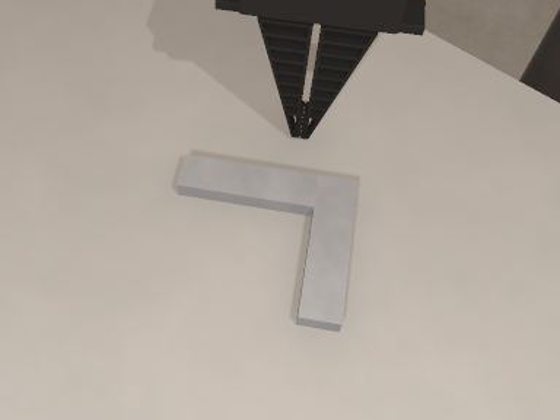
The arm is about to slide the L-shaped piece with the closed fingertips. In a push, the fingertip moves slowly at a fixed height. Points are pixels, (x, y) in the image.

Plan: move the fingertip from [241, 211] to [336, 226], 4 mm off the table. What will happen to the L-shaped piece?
It slides along with almost no turn.
